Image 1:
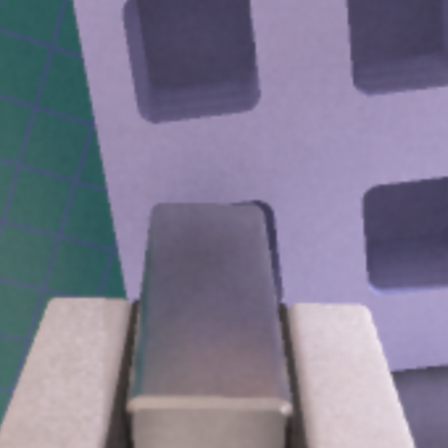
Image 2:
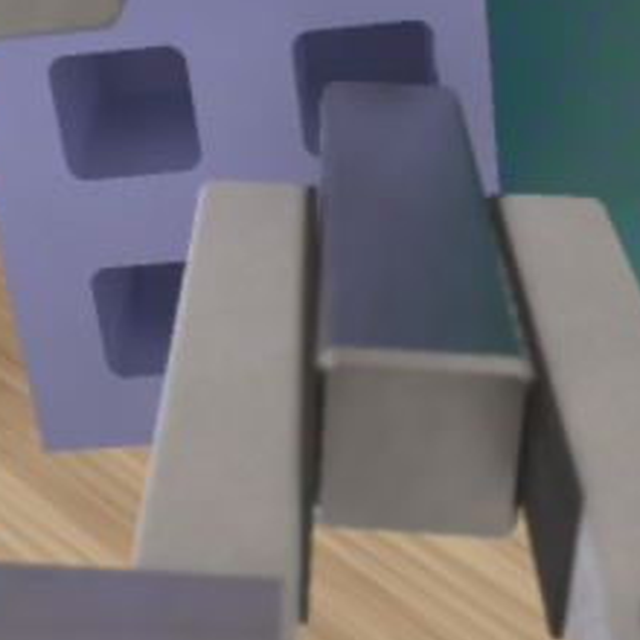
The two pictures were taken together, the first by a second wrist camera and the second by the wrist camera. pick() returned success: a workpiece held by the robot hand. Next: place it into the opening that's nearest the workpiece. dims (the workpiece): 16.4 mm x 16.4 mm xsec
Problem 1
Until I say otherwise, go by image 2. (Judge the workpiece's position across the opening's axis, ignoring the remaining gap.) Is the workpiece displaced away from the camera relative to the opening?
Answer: Yes
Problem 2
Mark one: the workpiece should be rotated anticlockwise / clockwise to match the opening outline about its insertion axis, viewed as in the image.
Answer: anticlockwise
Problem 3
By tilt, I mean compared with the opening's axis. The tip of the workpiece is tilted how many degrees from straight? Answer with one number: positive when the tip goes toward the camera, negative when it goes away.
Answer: -3°
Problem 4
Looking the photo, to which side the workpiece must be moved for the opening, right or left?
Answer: Left
